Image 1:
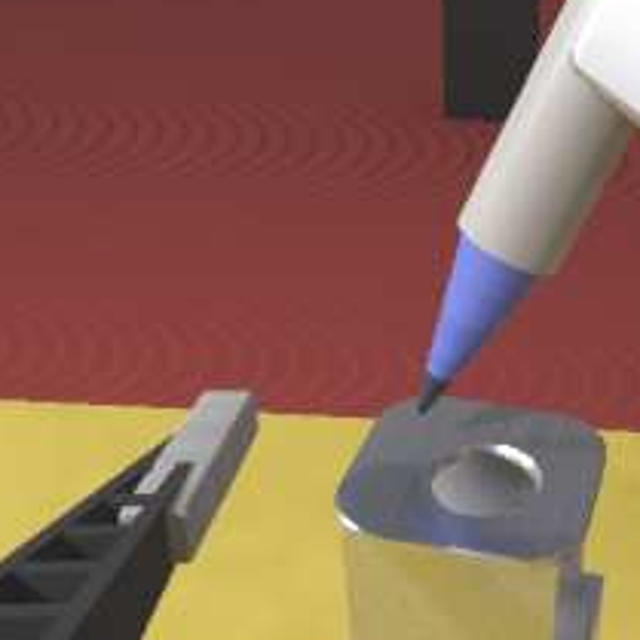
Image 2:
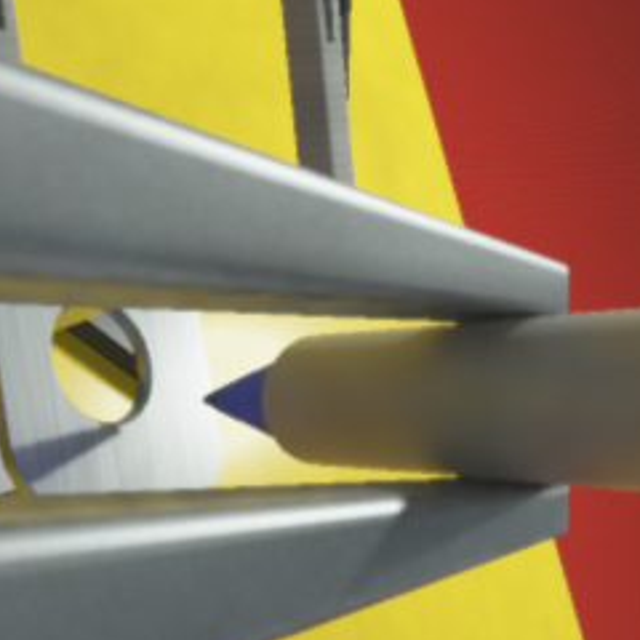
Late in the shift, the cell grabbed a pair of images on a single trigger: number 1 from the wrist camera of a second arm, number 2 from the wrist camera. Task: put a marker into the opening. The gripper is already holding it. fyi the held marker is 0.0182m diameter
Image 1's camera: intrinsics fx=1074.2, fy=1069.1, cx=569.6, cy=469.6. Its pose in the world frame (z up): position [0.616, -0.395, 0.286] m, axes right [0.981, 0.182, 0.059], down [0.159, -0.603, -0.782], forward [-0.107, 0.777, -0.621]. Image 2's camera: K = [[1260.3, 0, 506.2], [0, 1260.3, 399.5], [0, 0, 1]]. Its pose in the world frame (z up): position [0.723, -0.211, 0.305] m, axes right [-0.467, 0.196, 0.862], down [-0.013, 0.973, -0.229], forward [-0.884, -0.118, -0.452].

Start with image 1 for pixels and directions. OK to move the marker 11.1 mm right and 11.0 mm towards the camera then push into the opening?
Not yet. Tilt the marker's back end 26° left and 6° towards the camera, pivoting on its leading end. Then make that move, and guide it straight in.
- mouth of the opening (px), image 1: (483, 478)
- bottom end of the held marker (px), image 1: (420, 411)
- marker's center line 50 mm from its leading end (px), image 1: (549, 164)
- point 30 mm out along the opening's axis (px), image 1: (485, 333)
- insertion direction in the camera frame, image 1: [-0.06, 0.78, 0.62]
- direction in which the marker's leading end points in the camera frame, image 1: [-0.47, 0.77, 0.43]
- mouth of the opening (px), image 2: (104, 360)
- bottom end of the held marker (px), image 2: (206, 399)
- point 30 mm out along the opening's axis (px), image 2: (255, 309)
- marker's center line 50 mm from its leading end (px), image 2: (381, 399)
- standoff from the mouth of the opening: 6.8 mm
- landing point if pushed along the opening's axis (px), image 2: (174, 409)
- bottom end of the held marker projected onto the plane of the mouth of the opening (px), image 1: (421, 441)
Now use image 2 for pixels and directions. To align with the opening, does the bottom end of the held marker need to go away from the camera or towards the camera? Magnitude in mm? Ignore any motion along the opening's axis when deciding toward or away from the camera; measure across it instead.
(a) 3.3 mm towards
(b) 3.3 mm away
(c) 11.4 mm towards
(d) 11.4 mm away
c
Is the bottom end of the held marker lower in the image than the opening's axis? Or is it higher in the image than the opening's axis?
lower
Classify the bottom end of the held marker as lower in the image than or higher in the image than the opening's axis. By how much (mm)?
lower, 10.7 mm
